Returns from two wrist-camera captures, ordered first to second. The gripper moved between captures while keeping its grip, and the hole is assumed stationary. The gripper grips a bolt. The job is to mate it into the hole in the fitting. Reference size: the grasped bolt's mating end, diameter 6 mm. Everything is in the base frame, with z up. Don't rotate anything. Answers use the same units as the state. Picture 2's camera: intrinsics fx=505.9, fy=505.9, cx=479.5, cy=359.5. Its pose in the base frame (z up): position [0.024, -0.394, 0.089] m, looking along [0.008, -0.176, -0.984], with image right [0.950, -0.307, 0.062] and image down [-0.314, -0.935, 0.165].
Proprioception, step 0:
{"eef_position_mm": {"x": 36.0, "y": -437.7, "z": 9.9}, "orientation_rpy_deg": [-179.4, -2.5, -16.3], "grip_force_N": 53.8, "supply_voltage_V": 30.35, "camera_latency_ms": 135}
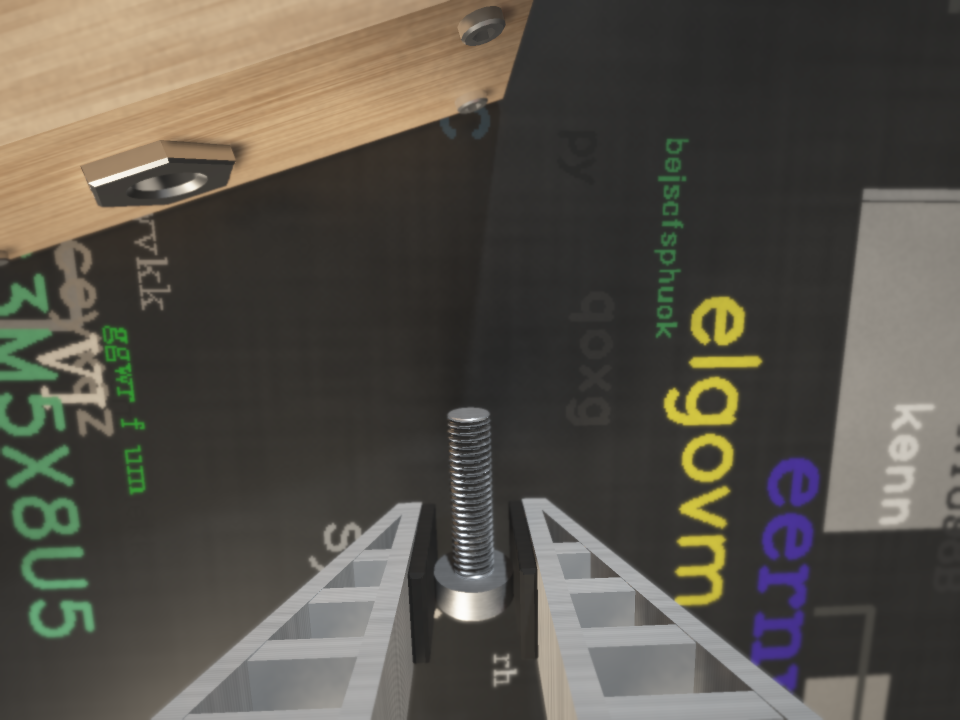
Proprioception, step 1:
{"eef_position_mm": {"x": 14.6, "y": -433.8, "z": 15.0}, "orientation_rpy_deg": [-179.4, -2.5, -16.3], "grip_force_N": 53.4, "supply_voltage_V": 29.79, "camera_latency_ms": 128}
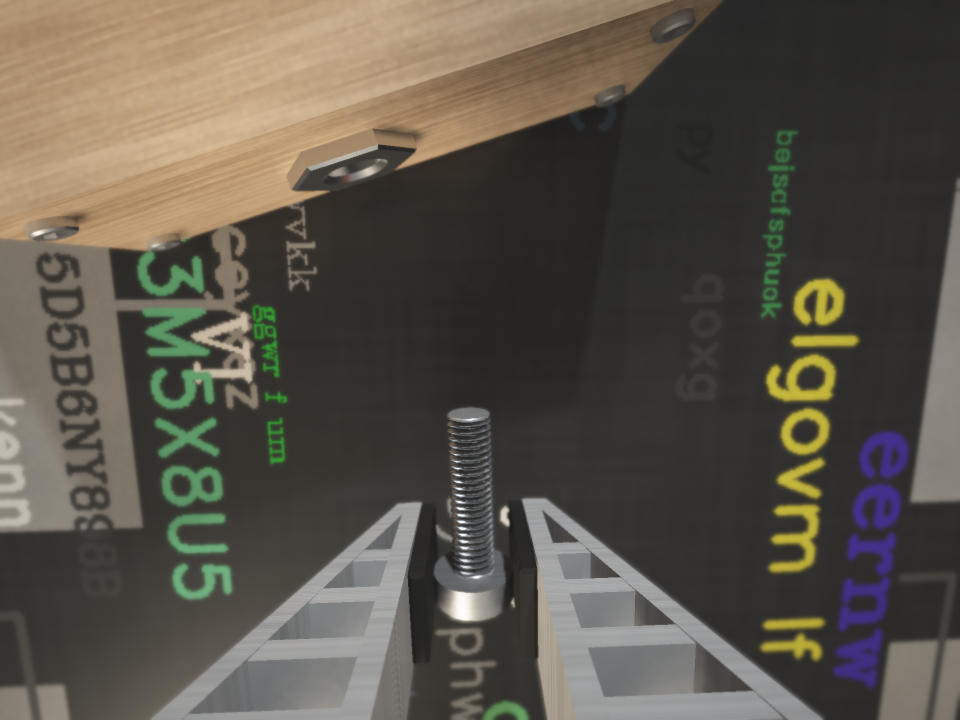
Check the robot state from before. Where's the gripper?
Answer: {"x": 14.6, "y": -433.8, "z": 15.0}

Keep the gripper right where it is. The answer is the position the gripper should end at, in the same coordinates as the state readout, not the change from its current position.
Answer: {"x": 14.6, "y": -433.8, "z": 15.0}

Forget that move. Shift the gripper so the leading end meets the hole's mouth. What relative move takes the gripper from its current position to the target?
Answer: {"x": -4.2, "y": 34.9, "z": -5.0}

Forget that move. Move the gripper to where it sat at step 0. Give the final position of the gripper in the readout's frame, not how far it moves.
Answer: {"x": 36.0, "y": -437.7, "z": 9.9}

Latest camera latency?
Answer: 128 ms
